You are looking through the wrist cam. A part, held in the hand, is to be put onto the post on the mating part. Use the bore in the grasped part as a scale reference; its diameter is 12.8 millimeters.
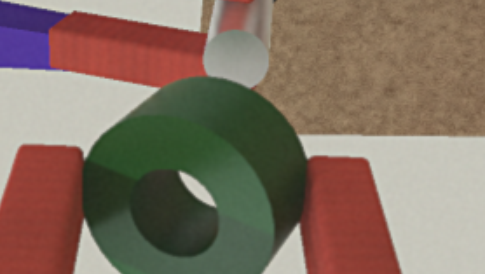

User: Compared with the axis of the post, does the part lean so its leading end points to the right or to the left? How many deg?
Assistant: 19° right

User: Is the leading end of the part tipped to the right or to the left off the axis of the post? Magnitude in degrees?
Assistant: 19° right
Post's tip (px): x=236, y=60
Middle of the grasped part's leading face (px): x=218, y=167
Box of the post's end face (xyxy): [203, 29, 268, 90]
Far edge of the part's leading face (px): x=206, y=248
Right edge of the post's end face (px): x=268, y=65
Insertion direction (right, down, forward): [0.04, -0.46, 0.89]
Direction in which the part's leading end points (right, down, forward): [0.36, -0.39, 0.85]
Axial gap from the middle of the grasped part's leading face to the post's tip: 38.9 mm
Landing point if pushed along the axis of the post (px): x=233, y=60
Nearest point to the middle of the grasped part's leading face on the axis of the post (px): x=221, y=167
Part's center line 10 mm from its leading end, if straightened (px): x=213, y=203
